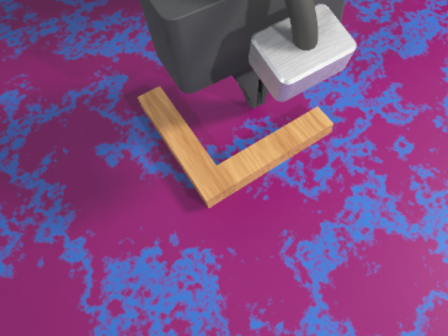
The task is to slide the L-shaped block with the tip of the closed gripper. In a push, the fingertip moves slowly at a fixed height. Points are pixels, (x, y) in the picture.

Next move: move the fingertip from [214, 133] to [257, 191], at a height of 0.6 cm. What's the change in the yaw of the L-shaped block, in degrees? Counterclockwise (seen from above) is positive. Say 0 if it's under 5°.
0
